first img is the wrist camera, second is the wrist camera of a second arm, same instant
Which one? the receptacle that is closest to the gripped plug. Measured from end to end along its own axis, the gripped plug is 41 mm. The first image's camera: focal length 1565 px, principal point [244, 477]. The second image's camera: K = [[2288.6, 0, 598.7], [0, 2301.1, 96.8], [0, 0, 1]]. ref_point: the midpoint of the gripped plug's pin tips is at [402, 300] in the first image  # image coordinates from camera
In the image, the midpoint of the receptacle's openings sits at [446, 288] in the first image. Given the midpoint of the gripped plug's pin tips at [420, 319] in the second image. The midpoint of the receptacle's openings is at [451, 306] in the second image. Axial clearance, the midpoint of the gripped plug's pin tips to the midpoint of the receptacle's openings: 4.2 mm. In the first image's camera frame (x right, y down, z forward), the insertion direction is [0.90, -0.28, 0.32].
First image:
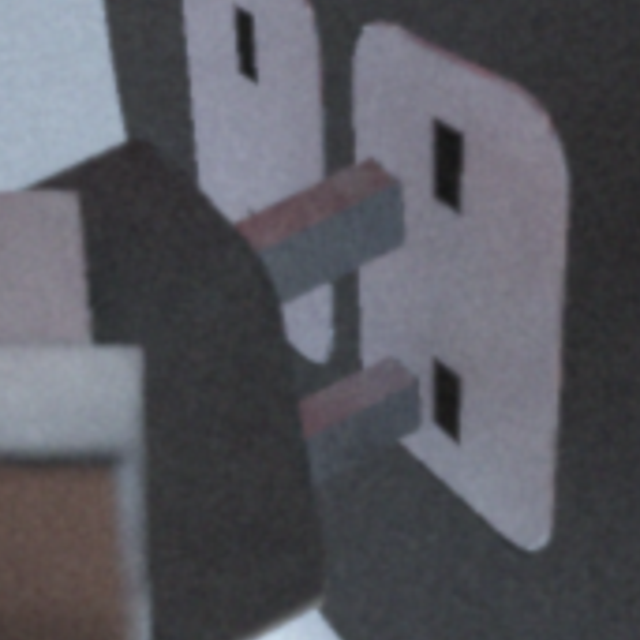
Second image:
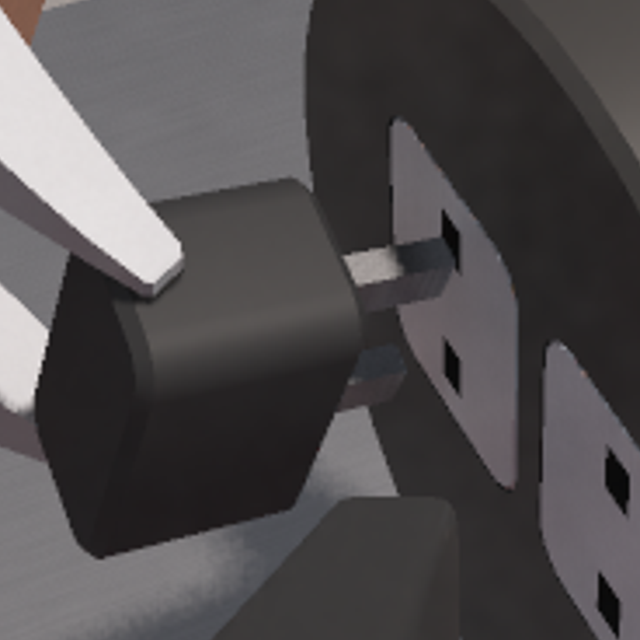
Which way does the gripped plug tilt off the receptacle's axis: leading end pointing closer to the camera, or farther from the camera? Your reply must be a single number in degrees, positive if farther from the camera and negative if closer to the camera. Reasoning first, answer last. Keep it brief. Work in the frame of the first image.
If it were straight, the gripped plug would be seen about 64° from end-on
It's seen about 69° from end-on
Its rear end leans 69 - 64 = 5° farther from the camera, so its leading end points closer to the camera
Final answer: -5
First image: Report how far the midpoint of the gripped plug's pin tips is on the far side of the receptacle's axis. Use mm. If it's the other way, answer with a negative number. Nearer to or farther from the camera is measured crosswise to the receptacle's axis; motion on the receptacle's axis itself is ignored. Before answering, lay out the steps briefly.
The first image: leading end at [402, 300], receptacle at [446, 288]
The second image: leading end at [420, 319], receptacle at [451, 306]
Let g be the gap along the axis, d the offset away from the first image's camera, and s the offset downward in the first image
s ≈ -0.1 mm
In the first image it looks 3.8 mm out along the axis: 0.89 g + 0.47 d = 3.8
In the second image it looks 4.0 mm out along the axis: 0.96 g - 0.27 d - 0.11 s = 4.0
Solving: g = 4.2 mm, d = 0.1 mm
Final answer: 0.1
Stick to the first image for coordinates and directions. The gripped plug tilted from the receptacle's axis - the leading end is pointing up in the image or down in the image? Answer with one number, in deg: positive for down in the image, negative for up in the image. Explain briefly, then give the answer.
Leading end at [402, 300]
20 mm back along its center line: [194, 406]
If it were straight, that would be at [184, 362]
The difference has a component of 45.3 px down in the image
At about 12.48 px/mm, that's 45.3 / 12.48 = 3.6 mm
Its rear end leans asin(3.6 / 20) = 10° that way, so its leading end points up in the image
Final answer: -10
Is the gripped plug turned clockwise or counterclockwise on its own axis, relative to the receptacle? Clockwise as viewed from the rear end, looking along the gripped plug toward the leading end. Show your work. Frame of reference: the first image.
Across its leading end, its midline runs from [389, 287] to [415, 313]
Matched to the receptacle, that would run from [390, 291] to [415, 309]
So it's rolled about 13° clockwise
Final answer: clockwise
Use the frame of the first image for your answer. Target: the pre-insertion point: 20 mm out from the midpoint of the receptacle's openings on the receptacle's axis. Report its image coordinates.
[232, 349]
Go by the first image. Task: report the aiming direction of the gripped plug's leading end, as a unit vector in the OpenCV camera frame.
[0.86, -0.45, 0.22]
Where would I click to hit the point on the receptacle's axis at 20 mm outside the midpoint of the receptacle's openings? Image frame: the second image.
[294, 367]
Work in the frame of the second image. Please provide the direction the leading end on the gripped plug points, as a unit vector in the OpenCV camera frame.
[0.85, -0.15, 0.50]
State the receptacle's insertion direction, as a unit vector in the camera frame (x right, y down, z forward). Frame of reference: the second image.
[0.87, -0.31, 0.38]
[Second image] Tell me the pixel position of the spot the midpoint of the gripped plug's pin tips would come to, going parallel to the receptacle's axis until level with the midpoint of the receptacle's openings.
[452, 307]
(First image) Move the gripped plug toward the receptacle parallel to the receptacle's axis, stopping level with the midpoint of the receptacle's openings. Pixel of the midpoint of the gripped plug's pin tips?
[445, 287]
